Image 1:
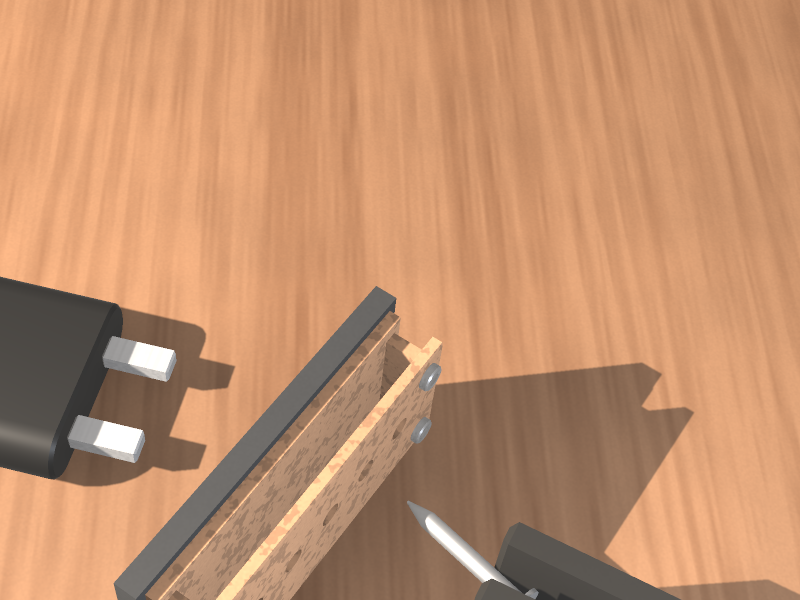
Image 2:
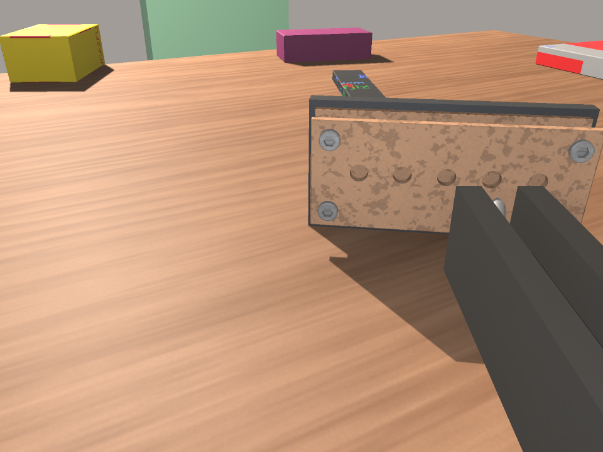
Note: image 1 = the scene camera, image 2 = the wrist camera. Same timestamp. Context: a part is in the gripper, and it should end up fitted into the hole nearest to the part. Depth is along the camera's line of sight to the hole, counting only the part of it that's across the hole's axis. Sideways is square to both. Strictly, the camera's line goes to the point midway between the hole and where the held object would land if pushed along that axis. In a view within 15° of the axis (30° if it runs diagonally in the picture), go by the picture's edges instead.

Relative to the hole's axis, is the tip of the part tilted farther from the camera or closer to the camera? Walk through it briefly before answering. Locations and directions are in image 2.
Tip at (497, 198)
10 mm back along its center line: (497, 213)
If it were straight, that would be at (505, 214)
The difference has a component of 3.6 px closer to the camera
At about 3.55 px/mm, that's 3.6 / 3.55 = 1.0 mm
Its back end leans asin(1.0 / 10) = 6° that way, so its tip points farther from the camera
=> farther
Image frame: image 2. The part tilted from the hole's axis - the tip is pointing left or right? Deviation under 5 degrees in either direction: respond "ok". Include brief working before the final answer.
Tip at (497, 198)
10 mm back along its center line: (497, 213)
If it were straight, that would be at (505, 214)
The difference has a component of 6.4 px left
At about 4.26 px/mm, that's 6.4 / 4.26 = 1.5 mm
Its back end leans asin(1.5 / 10) = 9° that way, so its tip points right
=> right
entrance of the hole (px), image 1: (365, 470)
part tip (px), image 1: (407, 501)
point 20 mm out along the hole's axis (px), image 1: (446, 522)
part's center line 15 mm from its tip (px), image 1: (460, 550)
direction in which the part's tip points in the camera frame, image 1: [-0.71, -0.60, 0.37]
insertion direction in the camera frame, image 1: [-0.83, -0.49, 0.28]
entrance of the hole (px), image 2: (491, 179)
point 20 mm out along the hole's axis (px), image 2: (506, 210)
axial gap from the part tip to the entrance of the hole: 10.8 mm
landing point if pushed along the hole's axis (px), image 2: (490, 182)
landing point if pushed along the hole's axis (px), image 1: (364, 473)
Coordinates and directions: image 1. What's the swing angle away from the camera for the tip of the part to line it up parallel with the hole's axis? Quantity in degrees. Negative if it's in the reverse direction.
-5
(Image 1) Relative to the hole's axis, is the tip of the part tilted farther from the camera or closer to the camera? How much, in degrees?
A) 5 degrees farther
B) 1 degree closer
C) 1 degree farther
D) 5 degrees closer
A
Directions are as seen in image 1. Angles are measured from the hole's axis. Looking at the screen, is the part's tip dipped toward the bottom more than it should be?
No
